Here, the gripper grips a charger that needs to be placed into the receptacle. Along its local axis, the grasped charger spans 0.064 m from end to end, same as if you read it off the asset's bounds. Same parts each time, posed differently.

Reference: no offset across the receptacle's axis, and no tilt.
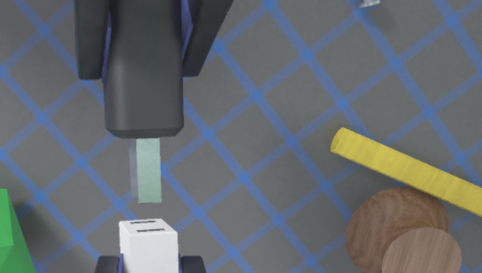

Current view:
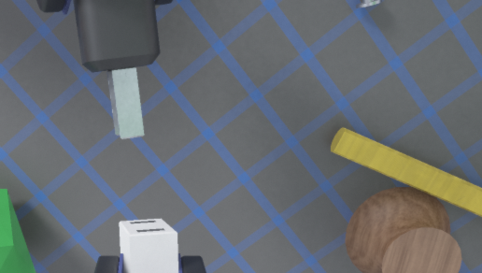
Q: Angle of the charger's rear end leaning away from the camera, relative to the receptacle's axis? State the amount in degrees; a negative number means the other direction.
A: -3

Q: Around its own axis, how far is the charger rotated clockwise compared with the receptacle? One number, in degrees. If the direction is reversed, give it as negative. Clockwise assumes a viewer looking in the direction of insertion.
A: 1

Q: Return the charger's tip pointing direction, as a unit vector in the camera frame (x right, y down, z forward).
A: [0.12, 0.96, 0.25]

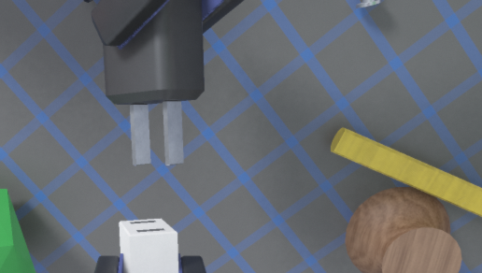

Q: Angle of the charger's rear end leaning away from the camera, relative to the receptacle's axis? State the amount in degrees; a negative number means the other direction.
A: 3

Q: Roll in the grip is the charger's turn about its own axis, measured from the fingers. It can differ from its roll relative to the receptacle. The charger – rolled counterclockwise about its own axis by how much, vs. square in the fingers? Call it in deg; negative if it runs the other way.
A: 0

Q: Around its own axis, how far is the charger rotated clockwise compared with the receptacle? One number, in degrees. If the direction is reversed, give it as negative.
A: -38

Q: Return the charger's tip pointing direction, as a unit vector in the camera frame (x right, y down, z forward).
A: [0.05, 0.99, 0.16]

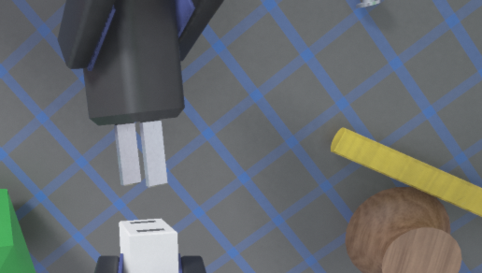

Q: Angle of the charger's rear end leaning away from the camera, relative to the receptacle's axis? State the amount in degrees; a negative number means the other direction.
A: 1

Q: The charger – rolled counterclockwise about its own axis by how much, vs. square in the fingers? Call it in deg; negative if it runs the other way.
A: 10

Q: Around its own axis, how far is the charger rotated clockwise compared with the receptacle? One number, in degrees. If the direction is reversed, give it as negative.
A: -26

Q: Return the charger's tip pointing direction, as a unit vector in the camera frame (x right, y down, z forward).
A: [0.11, 0.98, 0.19]

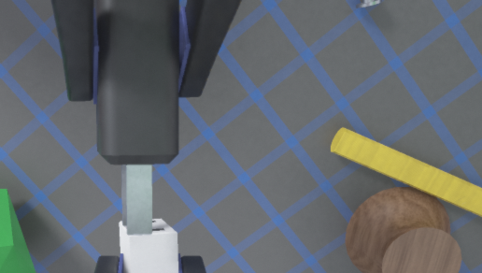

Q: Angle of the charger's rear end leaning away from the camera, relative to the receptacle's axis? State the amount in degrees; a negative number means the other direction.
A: 1

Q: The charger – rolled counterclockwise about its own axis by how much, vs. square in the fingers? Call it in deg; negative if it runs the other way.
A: 0

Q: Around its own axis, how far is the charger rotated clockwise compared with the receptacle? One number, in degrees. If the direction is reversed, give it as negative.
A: 3

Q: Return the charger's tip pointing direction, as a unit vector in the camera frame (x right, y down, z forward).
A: [0.00, 0.98, 0.18]

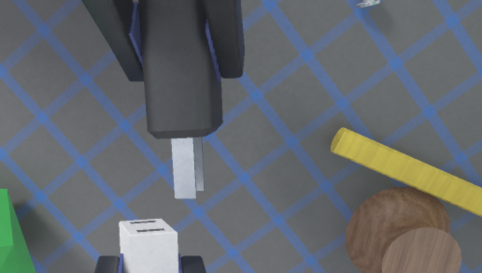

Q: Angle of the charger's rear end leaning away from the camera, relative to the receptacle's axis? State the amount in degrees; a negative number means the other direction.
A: -2

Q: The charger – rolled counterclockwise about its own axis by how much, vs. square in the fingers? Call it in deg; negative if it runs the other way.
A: 0

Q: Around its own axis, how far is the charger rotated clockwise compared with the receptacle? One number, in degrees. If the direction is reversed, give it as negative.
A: 26

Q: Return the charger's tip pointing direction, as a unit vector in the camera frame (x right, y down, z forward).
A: [0.07, 0.97, 0.23]

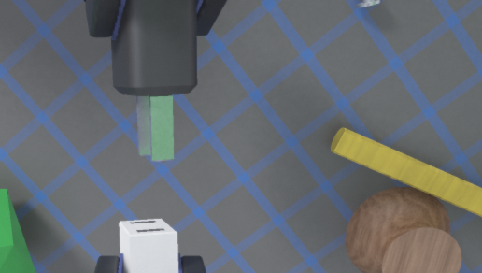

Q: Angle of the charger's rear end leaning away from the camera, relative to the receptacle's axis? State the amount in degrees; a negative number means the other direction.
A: -3

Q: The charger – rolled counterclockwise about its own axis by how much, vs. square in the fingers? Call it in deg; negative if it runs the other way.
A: 2

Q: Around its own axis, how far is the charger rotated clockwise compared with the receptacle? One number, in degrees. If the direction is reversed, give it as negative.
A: -6

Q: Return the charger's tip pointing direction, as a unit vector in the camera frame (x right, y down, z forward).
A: [0.03, 0.97, 0.25]

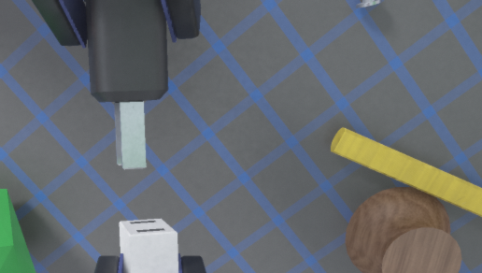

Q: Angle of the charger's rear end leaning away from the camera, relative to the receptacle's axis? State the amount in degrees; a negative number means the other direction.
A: 0

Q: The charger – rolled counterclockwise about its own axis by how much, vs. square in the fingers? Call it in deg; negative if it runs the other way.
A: 22

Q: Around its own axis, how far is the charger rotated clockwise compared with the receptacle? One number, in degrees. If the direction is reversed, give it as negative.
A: 1

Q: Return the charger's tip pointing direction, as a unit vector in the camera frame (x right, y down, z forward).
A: [0.04, 0.98, 0.20]
